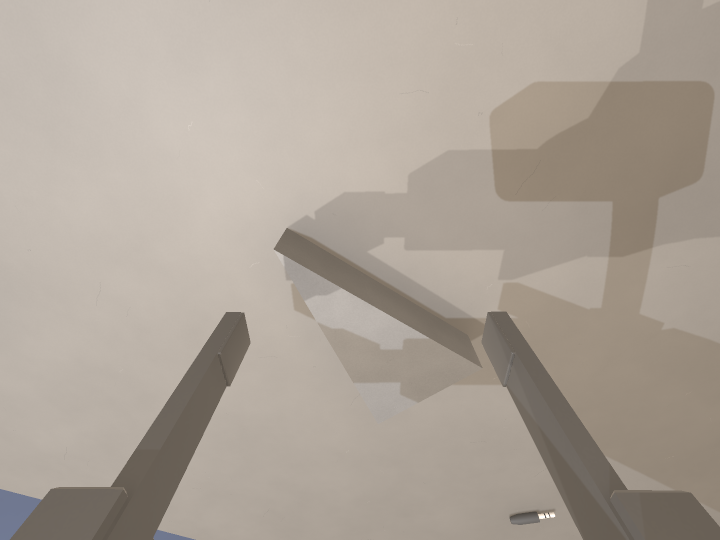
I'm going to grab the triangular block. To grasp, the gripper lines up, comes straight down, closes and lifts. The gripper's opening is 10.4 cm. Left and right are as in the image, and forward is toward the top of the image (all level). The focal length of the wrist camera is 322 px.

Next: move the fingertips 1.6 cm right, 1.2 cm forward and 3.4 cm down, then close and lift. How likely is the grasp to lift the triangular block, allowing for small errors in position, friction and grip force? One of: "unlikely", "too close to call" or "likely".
too close to call

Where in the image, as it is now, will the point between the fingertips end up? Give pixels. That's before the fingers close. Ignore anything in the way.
(395, 269)

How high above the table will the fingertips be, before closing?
0.8 cm

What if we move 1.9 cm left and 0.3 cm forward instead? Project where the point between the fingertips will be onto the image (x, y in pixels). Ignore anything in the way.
(321, 321)

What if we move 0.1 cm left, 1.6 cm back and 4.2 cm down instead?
(362, 304)

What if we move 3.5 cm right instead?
(445, 328)

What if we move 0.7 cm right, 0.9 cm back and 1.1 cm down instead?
(378, 327)

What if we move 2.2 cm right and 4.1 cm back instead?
(408, 394)

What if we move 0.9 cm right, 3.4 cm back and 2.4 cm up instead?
(387, 428)
